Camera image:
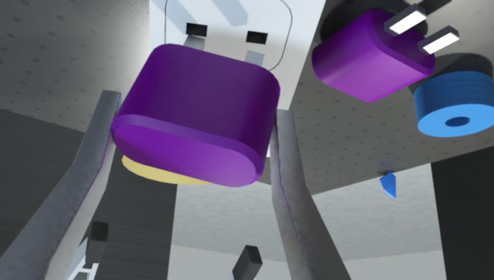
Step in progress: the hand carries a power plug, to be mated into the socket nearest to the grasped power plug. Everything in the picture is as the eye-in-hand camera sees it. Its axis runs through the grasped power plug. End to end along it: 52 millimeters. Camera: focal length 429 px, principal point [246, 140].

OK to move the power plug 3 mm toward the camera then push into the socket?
Not yet. Swing the power plug's tail end 12 deg right, pivoting on its tip. Then make that move, and guide it straight in.

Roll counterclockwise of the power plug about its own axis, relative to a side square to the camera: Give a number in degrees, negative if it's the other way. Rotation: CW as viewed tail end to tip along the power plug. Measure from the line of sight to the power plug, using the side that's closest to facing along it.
10

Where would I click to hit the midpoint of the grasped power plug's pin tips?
[226, 48]

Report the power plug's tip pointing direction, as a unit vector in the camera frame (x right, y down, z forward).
[0.20, -0.74, 0.64]

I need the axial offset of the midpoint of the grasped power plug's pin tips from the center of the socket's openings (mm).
4 mm

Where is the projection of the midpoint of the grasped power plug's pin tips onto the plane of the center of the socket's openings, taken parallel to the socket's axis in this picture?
[226, 40]

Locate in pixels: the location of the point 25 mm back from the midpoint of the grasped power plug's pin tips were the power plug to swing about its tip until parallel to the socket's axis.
[224, 97]
